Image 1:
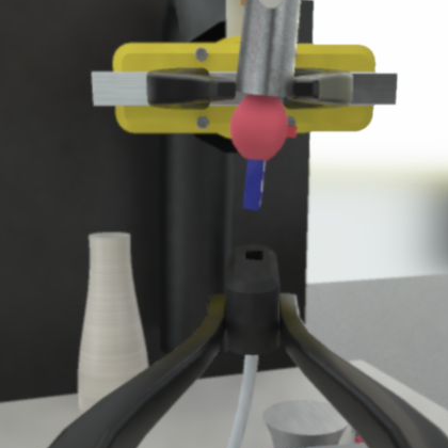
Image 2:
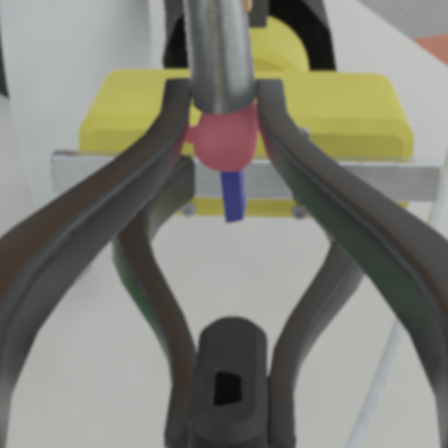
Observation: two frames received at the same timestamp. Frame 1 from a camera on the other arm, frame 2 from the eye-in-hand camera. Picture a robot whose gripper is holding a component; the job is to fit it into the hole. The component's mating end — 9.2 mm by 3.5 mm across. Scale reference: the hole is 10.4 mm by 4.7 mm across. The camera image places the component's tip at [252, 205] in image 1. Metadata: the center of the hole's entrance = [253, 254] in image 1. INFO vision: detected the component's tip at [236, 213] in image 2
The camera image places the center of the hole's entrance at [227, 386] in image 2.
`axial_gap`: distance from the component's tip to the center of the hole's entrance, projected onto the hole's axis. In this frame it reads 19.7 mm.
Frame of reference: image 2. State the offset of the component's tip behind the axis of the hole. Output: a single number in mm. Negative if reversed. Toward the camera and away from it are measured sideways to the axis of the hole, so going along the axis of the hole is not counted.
+29
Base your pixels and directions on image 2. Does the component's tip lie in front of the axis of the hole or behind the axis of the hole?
Behind
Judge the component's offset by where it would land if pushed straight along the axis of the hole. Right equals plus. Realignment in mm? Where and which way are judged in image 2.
-1 mm
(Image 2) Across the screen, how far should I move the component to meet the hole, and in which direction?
1 mm to the left
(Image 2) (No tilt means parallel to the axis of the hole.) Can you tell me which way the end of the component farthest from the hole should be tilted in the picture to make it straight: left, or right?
Right
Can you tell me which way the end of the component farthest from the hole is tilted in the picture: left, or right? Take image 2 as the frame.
Left
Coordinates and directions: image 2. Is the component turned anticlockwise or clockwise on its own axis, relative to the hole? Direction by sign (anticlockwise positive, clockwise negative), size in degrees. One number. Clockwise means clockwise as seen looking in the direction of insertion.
-3
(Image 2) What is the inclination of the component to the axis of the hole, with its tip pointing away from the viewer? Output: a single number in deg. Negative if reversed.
0
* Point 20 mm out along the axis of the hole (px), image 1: [254, 181]
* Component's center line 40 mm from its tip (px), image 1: [271, 12]
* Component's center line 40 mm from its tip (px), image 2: [216, 15]
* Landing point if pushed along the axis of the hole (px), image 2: [235, 301]
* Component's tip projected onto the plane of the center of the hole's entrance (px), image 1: [252, 289]
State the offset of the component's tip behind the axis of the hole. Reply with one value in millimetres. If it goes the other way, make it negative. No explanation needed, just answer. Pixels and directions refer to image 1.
-29
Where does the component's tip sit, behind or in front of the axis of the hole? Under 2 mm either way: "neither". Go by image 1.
In front
